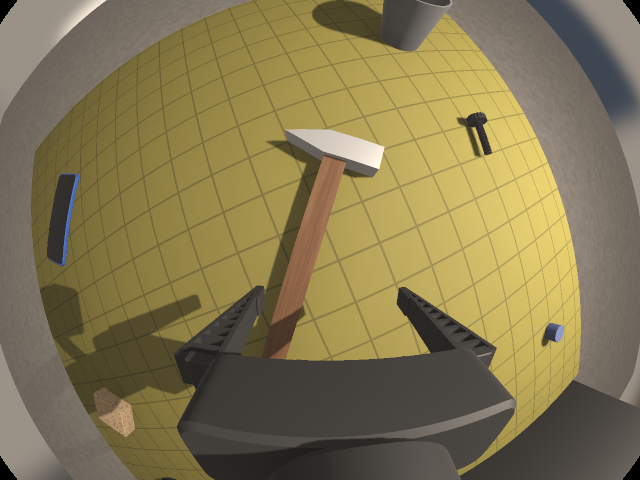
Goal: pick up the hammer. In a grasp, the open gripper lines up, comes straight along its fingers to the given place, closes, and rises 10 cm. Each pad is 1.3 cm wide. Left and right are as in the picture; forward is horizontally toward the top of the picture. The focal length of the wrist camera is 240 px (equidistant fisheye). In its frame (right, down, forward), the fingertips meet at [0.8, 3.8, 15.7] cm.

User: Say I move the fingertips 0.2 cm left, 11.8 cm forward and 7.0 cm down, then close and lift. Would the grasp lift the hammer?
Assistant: No.
